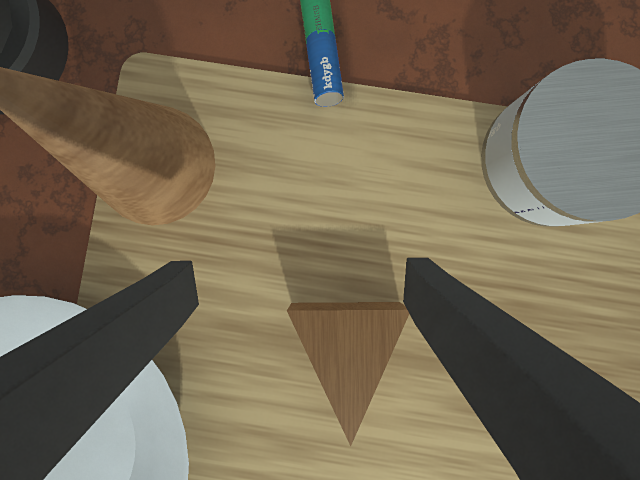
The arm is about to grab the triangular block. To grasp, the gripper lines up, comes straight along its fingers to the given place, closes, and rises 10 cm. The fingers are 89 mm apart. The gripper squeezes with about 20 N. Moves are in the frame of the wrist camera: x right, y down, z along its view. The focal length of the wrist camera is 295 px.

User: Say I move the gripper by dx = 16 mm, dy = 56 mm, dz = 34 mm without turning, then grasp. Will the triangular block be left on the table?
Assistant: Yes.
